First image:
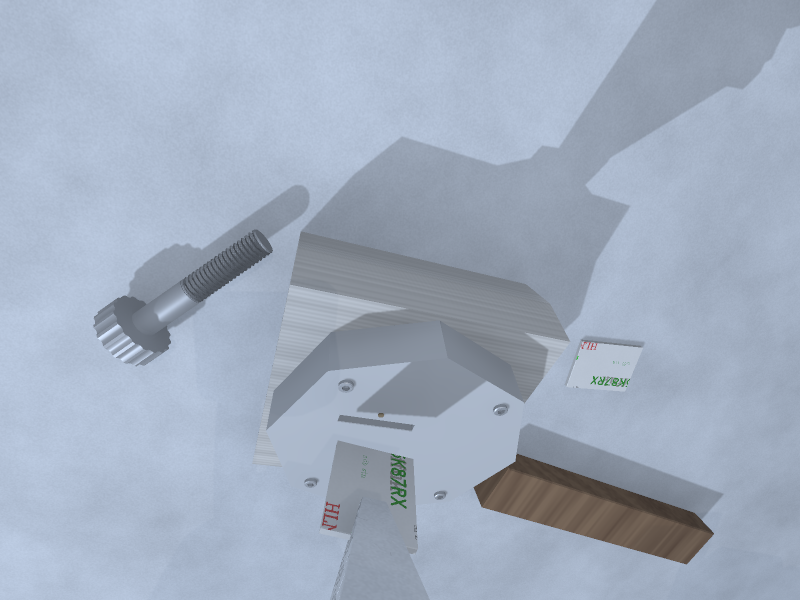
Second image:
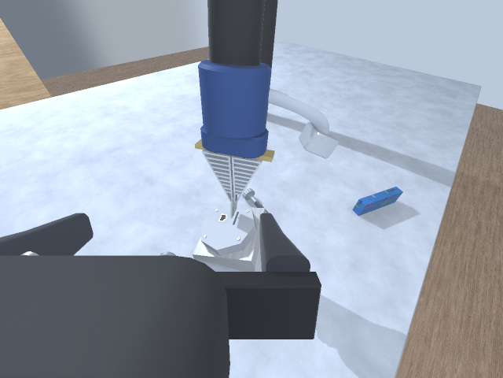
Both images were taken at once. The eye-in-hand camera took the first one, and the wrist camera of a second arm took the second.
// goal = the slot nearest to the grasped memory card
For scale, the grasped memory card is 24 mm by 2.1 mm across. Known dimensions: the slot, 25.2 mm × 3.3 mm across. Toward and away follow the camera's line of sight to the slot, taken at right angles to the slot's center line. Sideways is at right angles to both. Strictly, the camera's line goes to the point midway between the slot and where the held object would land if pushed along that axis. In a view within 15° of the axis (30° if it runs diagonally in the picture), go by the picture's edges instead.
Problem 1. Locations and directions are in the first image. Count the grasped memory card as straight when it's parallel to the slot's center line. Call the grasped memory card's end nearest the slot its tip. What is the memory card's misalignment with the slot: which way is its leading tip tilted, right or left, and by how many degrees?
Right, 4 degrees

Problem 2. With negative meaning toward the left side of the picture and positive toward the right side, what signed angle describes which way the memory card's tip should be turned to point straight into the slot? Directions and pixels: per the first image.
-4°

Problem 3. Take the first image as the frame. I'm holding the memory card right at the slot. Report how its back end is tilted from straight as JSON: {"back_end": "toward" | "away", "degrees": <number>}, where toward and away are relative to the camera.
{"back_end": "toward", "degrees": 18}

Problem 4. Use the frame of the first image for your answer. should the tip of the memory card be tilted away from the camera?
no

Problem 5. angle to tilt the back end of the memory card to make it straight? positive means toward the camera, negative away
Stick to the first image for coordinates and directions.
-18°

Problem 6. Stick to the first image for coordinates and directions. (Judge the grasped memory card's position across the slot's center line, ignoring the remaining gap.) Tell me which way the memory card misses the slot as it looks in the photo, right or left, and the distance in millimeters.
Left, 1 millimeter
